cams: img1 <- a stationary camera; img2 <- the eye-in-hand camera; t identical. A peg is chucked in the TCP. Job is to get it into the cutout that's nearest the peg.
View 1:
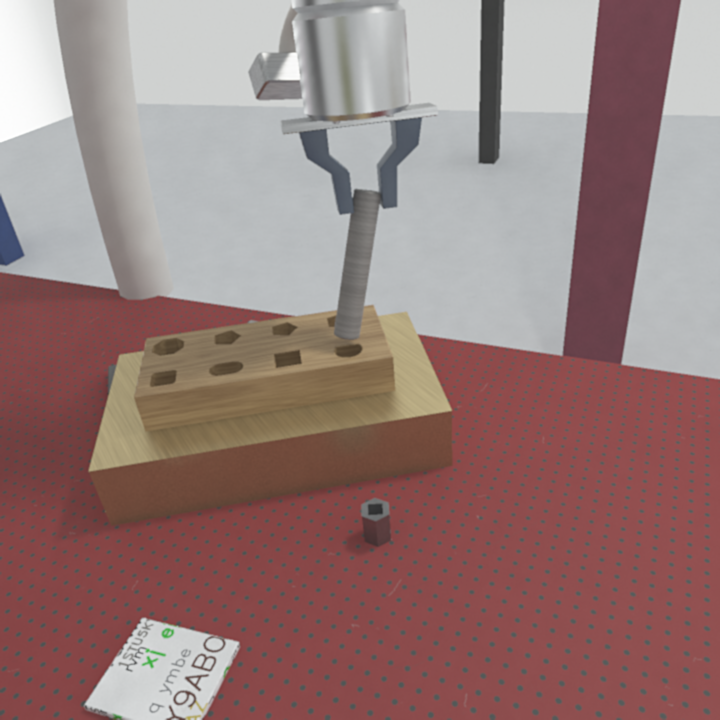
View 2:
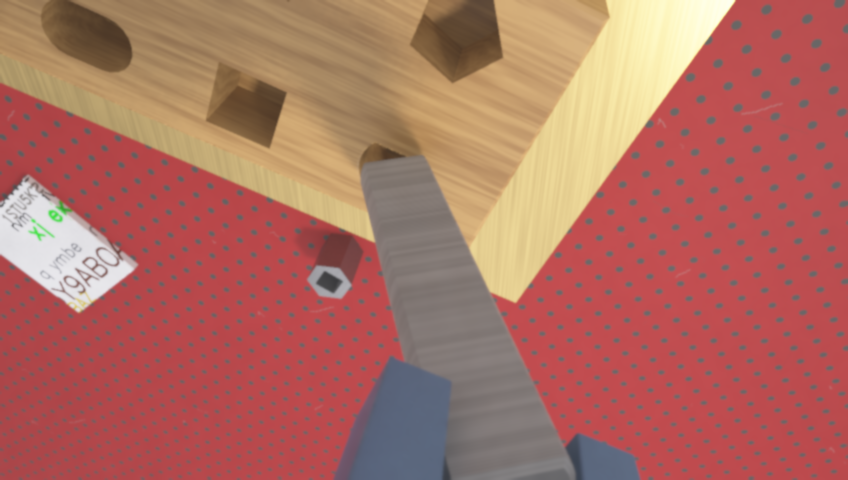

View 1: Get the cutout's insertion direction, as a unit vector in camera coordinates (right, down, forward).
[0.08, 0.83, 0.56]

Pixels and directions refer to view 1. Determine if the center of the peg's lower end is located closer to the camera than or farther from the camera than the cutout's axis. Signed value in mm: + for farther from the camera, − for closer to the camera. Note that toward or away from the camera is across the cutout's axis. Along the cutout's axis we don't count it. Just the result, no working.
+5

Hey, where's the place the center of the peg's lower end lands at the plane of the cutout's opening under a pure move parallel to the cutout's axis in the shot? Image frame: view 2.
(400, 160)

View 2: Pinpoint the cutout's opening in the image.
(394, 173)

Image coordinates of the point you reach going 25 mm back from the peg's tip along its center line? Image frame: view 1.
(351, 303)

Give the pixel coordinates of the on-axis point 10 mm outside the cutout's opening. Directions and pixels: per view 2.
(387, 191)

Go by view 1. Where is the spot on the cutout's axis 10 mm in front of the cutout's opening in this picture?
(346, 338)

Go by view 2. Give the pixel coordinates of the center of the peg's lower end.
(395, 175)

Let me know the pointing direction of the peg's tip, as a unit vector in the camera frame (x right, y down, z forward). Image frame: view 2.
[-0.18, -0.51, 0.84]

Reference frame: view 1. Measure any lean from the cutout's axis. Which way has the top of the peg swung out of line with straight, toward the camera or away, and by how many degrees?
Away from the camera, 15°

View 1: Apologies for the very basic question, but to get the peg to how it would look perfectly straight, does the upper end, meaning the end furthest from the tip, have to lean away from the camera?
No

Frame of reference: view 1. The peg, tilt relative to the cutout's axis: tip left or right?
left

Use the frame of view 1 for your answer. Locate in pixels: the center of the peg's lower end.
(346, 336)

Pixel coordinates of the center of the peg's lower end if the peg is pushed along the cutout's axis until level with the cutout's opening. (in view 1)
(347, 346)

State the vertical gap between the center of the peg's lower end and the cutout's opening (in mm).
9

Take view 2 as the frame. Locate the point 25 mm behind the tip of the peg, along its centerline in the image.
(410, 219)

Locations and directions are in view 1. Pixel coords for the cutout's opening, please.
(348, 349)

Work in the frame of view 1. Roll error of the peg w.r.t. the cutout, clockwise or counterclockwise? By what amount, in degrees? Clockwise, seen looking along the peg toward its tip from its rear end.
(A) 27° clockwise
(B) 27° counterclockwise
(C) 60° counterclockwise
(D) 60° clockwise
B

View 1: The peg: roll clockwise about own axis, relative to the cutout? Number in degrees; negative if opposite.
-27
